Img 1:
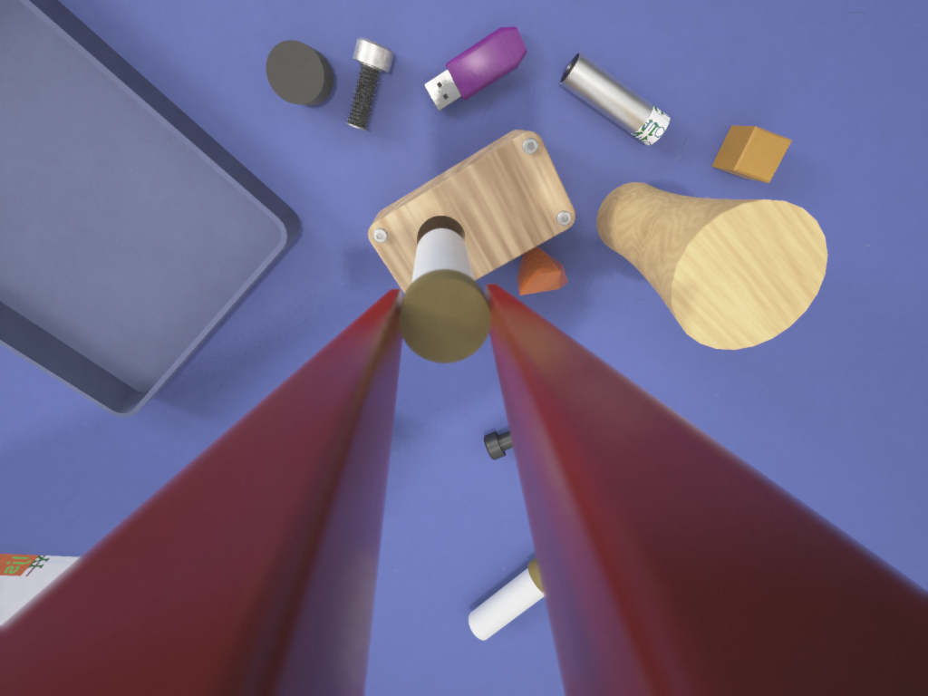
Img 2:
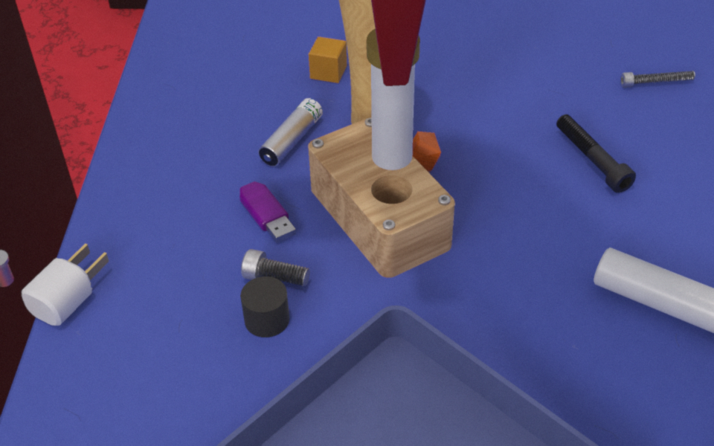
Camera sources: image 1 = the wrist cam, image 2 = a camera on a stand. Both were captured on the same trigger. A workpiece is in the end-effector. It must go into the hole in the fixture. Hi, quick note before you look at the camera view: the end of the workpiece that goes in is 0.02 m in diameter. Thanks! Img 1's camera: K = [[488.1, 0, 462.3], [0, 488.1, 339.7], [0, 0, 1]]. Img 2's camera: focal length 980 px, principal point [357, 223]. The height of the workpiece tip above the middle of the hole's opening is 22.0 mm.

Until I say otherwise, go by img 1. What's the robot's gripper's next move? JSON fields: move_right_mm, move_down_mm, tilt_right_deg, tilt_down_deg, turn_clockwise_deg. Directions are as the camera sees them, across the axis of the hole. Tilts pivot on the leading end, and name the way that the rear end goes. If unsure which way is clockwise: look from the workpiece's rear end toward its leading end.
{"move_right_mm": 0.0, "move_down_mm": 0.0, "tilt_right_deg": 0, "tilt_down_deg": 0, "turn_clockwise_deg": 0}
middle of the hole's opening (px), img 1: [441, 240]
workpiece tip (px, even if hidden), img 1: [441, 253]
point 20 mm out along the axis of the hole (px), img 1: [441, 252]
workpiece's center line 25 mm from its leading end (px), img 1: [442, 271]
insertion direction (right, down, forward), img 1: [-0.05, -0.42, 0.91]
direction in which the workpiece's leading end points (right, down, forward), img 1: [-0.05, -0.42, 0.91]
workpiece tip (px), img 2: [392, 157]
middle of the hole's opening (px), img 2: [391, 189]
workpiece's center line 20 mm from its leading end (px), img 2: [392, 127]
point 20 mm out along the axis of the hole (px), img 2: [392, 160]
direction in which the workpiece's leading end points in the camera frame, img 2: [0.02, 0.70, 0.72]
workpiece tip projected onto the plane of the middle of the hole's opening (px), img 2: [391, 189]
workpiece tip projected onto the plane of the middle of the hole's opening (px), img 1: [441, 240]
